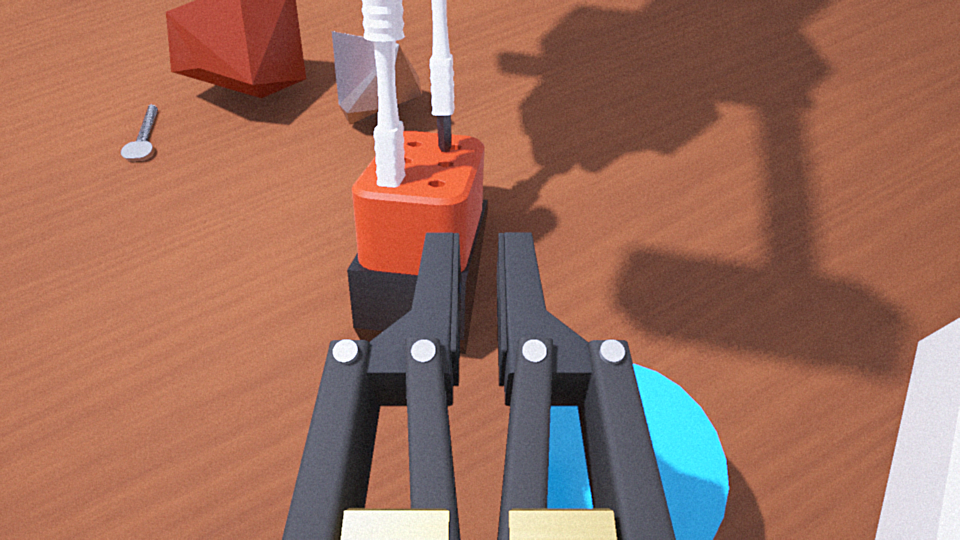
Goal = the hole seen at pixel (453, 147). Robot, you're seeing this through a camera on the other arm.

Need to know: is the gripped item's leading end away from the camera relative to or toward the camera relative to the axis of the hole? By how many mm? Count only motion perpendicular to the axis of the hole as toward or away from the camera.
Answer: 5.5 mm toward

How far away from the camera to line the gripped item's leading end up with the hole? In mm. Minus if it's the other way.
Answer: +5.5

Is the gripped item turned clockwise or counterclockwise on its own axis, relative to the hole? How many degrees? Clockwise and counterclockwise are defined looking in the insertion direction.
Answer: Hard to tell from this view: probably between 1° counterclockwise and 31° counterclockwise. A closer look or another angle would help.

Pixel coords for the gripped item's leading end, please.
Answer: (445, 151)

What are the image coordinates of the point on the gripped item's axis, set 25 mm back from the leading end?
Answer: (442, 88)

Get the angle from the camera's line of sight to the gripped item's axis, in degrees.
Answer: 71

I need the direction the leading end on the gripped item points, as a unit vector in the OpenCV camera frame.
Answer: [0.01, 0.87, 0.50]

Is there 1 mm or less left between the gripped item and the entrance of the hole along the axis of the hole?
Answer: Yes

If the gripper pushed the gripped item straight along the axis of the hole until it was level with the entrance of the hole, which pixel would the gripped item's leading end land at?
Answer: (445, 151)

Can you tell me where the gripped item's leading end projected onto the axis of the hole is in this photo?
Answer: (453, 146)

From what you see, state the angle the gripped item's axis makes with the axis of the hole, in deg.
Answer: 4
